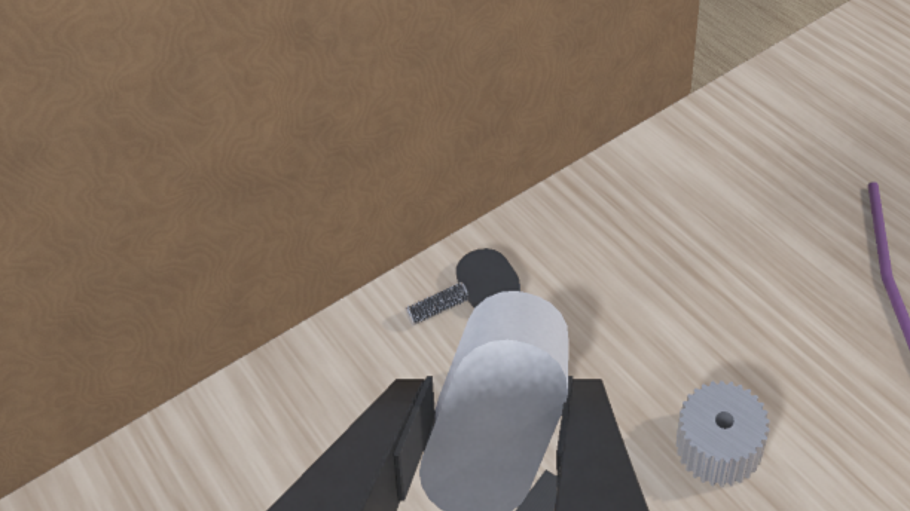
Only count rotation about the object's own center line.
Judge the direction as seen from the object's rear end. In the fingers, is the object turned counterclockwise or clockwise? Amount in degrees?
clockwise, 22.0°
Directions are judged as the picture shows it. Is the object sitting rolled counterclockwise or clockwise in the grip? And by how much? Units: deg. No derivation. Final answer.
clockwise, 22.0°
